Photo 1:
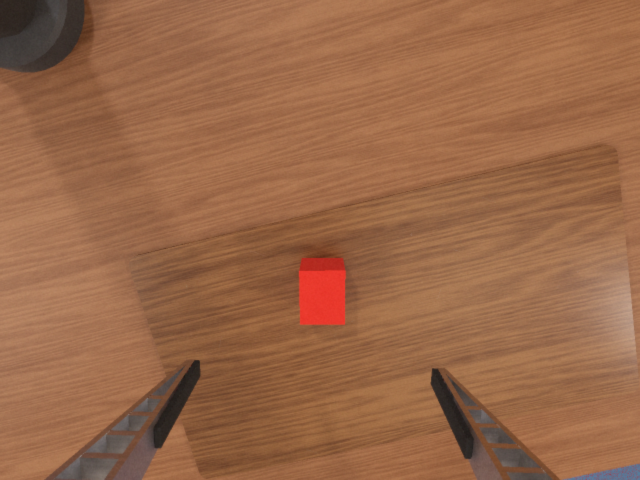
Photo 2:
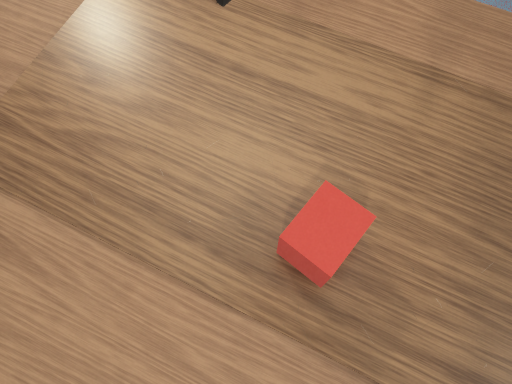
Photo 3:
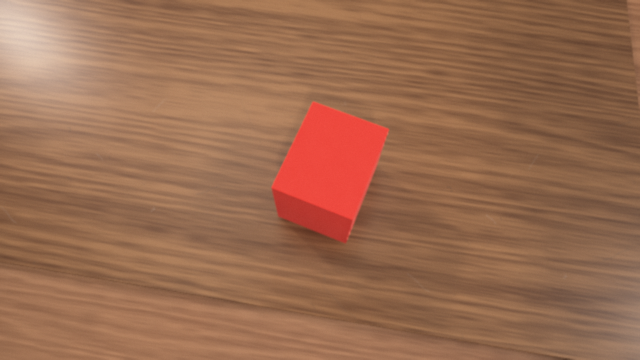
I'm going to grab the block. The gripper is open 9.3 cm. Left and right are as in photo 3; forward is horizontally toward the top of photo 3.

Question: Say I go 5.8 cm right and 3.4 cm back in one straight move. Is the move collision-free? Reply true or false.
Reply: true
